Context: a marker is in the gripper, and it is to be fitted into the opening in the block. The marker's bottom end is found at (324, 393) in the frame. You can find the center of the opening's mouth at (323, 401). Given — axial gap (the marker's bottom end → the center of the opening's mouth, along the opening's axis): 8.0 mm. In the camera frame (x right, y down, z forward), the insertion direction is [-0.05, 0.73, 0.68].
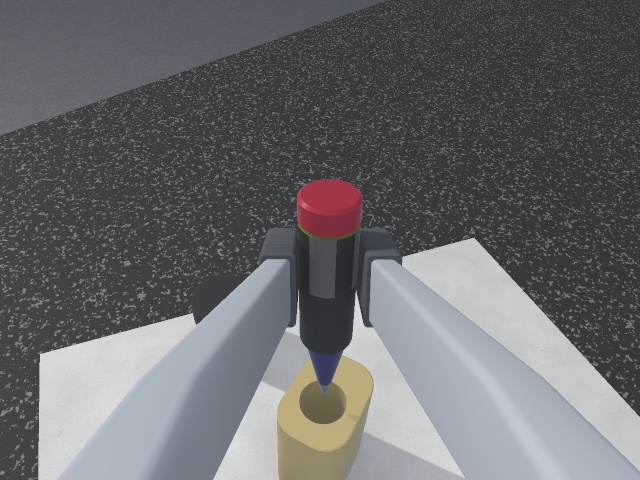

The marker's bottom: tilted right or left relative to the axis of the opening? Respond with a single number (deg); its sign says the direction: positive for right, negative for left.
3
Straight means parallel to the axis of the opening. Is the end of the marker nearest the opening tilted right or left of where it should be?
right
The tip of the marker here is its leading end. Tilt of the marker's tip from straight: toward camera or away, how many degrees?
Toward, 5°
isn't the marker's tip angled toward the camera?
yes
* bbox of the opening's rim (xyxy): [299, 380, 346, 424]
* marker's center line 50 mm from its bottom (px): (326, 302)
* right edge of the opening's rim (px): (346, 404)
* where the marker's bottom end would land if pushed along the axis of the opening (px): (323, 403)
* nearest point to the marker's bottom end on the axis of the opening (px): (324, 391)
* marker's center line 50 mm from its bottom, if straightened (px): (332, 313)
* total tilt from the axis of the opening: 6°
